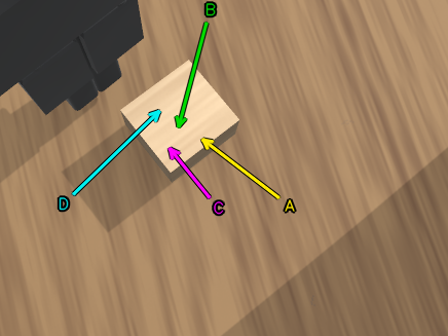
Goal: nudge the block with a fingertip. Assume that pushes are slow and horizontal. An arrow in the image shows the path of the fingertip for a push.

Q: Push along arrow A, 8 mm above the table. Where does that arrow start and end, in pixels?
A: From (278, 197) to (203, 139)

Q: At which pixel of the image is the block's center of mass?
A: (180, 122)

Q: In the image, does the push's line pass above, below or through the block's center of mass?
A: Through it

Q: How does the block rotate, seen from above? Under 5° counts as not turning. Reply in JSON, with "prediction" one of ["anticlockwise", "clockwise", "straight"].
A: {"prediction": "straight"}
